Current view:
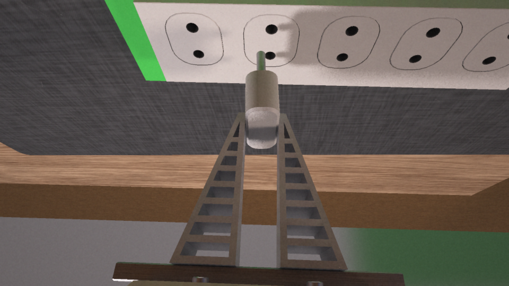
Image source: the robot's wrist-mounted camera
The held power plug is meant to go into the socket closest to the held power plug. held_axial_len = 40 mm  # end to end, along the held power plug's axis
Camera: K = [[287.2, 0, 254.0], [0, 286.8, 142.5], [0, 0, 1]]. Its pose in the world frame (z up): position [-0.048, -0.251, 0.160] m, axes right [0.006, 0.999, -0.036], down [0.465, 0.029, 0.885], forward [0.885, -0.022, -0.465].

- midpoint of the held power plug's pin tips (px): x=260, y=66
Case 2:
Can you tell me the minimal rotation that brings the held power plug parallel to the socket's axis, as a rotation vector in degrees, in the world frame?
[2, 0, 0]
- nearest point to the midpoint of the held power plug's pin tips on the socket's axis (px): x=270, y=67
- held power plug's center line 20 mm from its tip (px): x=261, y=97
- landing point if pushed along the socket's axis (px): x=261, y=42
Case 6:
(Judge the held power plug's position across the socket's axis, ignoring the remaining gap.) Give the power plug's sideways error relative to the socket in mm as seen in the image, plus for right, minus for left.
-5.2 mm
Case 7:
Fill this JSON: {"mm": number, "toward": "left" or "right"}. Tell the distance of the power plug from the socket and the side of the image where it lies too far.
{"mm": 5.2, "toward": "left"}
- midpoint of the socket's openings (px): x=270, y=43
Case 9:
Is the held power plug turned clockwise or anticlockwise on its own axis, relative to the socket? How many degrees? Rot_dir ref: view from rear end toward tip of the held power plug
0°
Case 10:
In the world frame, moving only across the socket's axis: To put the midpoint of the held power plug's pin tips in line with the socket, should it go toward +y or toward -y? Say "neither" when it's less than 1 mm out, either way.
+y
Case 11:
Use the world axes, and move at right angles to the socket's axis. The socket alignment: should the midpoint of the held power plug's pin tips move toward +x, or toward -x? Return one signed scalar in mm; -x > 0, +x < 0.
-0.4
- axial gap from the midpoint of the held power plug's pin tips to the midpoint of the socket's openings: 17.7 mm
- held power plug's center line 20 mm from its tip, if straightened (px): x=259, y=97
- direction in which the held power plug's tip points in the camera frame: [-0.01, -0.88, 0.47]
